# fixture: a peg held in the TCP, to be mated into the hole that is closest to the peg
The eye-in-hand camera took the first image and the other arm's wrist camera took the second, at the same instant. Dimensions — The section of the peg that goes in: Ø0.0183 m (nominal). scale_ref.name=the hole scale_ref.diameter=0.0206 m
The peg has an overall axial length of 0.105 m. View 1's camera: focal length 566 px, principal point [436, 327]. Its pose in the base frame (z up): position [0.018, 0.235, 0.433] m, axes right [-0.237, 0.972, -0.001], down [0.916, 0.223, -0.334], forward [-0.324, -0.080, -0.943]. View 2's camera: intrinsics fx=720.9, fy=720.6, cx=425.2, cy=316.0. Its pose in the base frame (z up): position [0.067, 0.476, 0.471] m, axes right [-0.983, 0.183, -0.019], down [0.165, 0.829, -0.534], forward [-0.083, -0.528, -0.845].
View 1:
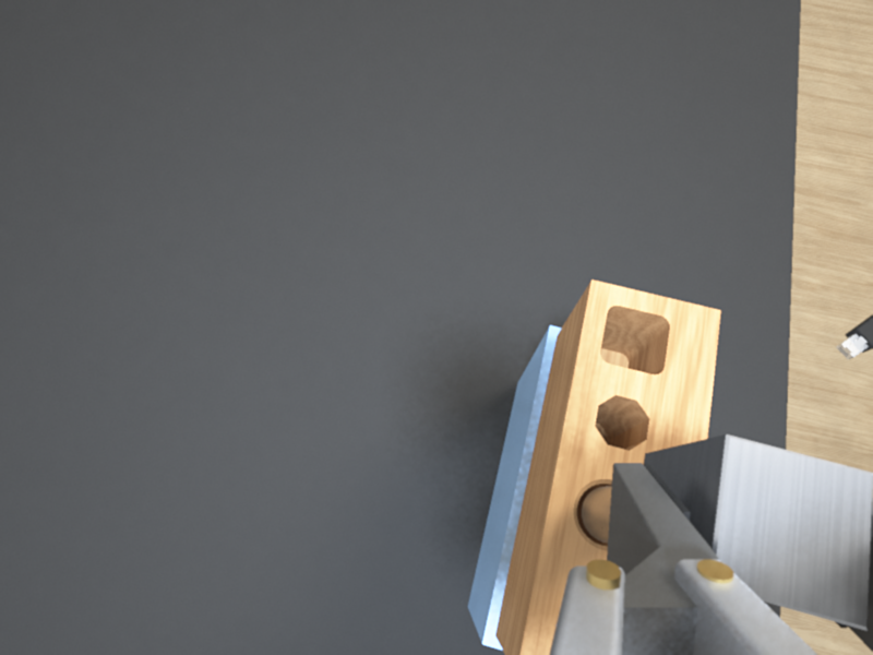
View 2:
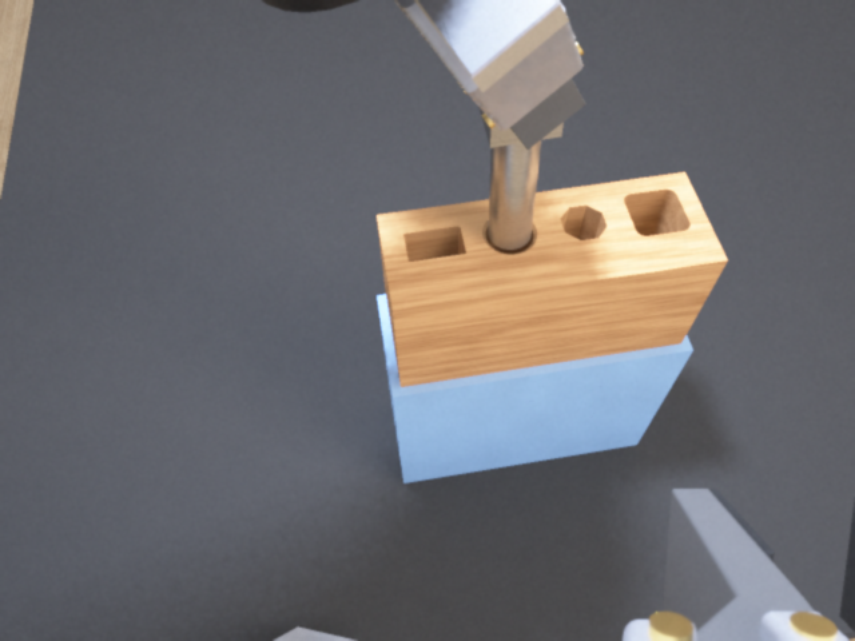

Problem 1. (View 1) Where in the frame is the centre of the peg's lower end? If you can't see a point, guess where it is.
[608, 514]

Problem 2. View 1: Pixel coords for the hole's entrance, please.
[607, 514]

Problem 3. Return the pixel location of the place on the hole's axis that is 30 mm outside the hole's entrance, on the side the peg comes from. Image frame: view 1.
[637, 512]

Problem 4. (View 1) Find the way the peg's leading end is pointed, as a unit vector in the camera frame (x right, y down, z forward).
[0.00, 0.29, 0.96]

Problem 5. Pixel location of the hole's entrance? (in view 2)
[509, 233]

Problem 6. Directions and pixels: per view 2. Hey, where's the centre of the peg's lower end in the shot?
[509, 232]

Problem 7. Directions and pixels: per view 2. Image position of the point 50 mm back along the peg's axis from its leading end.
[515, 148]

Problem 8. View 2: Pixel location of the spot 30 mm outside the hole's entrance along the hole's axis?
[515, 184]

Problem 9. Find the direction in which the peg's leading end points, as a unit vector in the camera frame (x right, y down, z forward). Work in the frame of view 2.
[0.06, 0.52, 0.85]

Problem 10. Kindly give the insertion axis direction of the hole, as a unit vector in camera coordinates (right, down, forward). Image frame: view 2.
[0.02, 0.53, 0.85]

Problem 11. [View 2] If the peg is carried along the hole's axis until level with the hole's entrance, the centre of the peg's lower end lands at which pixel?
[509, 233]

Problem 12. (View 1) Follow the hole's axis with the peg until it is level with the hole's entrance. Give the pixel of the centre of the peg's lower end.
[608, 514]

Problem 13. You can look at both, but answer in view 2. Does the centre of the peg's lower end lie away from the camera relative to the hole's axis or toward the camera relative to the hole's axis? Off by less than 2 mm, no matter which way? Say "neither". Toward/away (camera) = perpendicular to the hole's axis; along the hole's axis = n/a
neither

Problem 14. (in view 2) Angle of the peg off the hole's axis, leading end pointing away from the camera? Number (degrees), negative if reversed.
1.2

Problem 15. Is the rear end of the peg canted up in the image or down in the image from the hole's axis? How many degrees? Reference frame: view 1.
down, 2.3 deg

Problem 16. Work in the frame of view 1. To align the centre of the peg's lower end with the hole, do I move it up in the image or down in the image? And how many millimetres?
up, 0.1 mm
